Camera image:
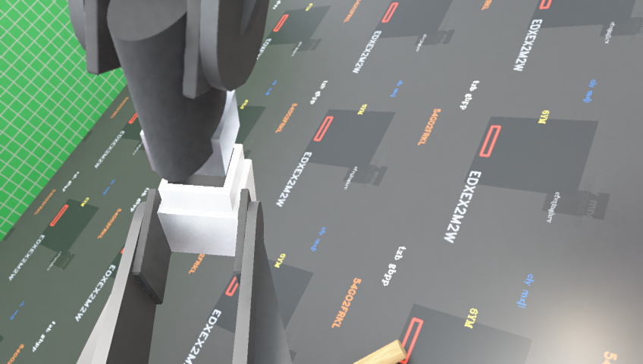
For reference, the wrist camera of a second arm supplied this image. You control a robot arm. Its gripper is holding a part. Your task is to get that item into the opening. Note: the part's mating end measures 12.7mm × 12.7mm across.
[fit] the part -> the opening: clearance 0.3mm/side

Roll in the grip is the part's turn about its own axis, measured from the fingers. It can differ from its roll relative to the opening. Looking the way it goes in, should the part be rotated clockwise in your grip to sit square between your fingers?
Yes

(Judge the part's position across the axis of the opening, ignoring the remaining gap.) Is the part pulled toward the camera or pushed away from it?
pulled

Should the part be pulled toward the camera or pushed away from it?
pushed
